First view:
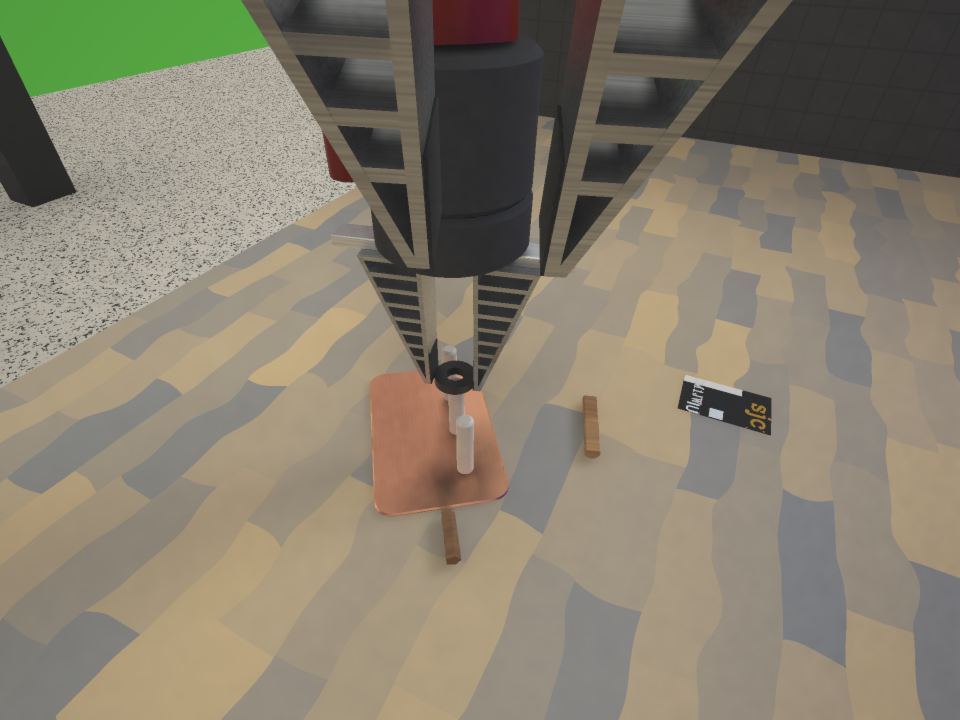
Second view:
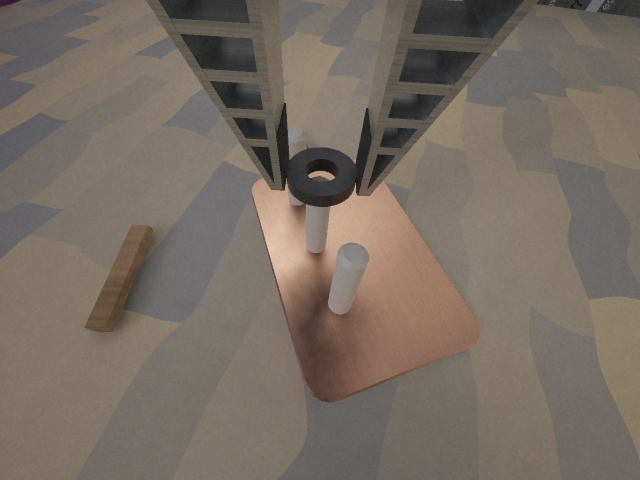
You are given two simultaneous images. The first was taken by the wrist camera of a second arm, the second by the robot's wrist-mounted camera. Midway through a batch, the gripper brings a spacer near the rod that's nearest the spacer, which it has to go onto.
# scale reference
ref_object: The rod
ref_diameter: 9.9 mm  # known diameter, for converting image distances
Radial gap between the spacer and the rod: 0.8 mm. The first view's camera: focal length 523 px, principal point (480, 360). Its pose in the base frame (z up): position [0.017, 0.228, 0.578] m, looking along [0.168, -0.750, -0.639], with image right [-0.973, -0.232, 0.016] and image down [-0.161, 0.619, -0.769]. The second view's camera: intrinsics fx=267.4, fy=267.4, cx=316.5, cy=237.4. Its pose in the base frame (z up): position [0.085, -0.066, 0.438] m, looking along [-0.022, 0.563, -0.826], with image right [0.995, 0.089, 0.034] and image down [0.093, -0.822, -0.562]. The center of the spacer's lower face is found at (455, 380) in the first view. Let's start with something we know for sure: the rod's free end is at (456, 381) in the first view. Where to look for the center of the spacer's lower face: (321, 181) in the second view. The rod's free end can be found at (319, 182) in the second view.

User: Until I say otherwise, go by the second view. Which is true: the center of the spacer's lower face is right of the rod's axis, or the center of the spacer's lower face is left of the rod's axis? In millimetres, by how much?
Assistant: Right, 0.6 mm
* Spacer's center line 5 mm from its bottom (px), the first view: (455, 374)
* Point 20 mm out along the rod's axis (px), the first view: (455, 355)
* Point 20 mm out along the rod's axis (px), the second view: (322, 133)
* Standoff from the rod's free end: 0.2 mm
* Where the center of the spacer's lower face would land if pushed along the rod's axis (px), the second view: (321, 182)
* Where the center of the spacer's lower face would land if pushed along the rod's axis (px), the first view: (455, 381)
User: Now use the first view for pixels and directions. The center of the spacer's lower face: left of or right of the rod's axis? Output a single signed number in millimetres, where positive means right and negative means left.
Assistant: -0.6
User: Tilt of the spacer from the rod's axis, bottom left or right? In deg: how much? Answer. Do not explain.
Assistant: 0°
